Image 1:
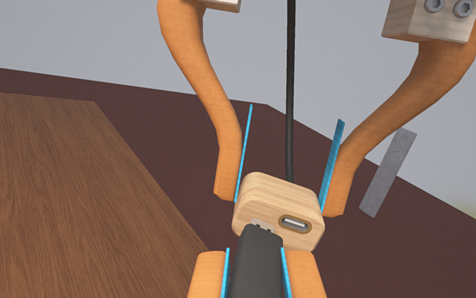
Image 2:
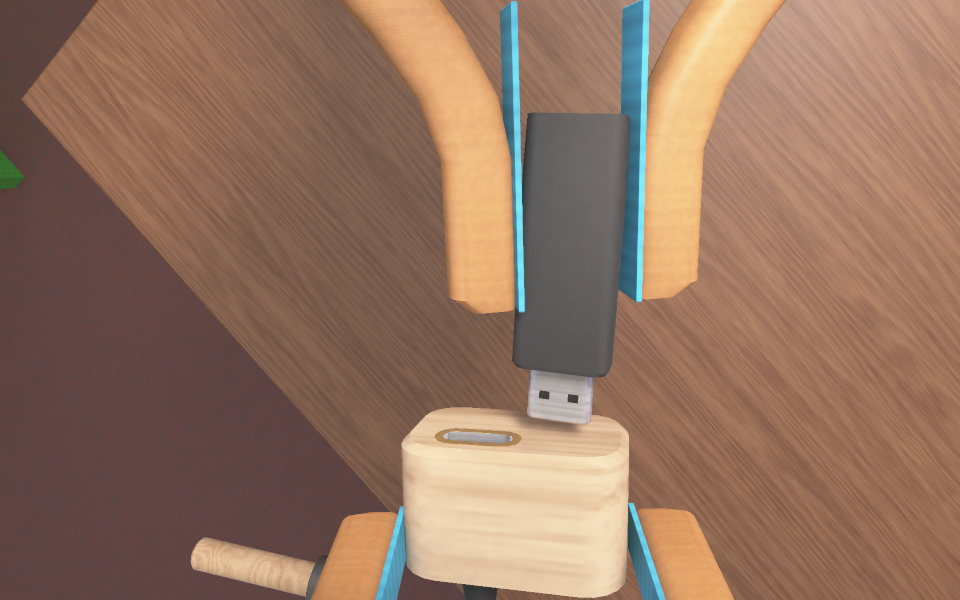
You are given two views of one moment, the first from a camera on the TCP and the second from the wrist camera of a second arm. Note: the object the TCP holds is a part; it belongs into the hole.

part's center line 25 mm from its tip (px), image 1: (255, 283)
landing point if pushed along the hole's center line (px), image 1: (262, 220)
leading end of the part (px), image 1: (262, 224)

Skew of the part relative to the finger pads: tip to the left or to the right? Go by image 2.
left
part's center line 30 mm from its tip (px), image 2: (575, 182)
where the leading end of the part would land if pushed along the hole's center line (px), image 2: (558, 435)
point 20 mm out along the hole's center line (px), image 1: (301, 269)
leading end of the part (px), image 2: (558, 418)
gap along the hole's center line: 2 mm
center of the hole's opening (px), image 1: (294, 224)
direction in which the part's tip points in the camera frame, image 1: [0.14, -0.36, 0.92]

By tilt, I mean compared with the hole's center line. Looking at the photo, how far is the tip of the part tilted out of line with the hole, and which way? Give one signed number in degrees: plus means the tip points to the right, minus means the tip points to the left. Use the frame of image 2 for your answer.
-4°

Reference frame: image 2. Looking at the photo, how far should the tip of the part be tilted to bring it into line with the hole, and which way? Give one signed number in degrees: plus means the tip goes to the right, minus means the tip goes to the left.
4°

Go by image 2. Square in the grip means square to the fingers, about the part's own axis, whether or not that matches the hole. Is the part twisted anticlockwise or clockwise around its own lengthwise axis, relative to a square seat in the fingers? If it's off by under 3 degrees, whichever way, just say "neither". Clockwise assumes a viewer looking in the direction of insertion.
clockwise

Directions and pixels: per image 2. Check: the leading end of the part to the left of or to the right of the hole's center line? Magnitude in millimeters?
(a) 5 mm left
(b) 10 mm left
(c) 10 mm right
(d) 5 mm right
c

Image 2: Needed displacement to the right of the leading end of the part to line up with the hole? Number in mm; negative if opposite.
-10
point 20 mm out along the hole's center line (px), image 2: (475, 283)

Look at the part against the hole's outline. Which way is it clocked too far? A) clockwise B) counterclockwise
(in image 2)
A

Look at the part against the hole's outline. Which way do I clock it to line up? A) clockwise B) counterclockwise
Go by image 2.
B

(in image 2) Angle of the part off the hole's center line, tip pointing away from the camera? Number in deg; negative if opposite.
1
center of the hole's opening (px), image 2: (477, 437)

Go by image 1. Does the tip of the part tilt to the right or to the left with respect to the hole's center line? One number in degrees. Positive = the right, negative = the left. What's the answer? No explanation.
3

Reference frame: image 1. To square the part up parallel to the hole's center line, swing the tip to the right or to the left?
left
